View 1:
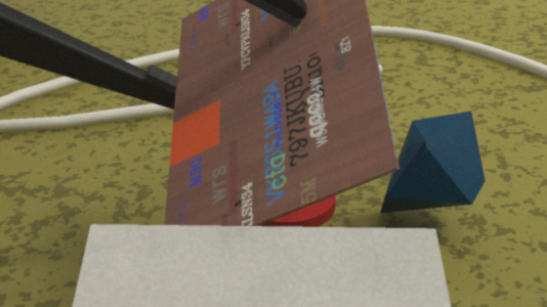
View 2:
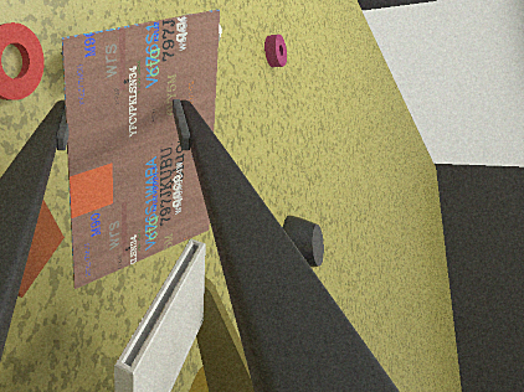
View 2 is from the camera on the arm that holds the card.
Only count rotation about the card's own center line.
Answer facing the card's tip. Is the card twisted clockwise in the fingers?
yes
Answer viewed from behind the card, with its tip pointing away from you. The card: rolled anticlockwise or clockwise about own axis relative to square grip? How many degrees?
28° anticlockwise
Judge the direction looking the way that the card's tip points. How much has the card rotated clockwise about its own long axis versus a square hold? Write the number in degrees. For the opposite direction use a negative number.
-28
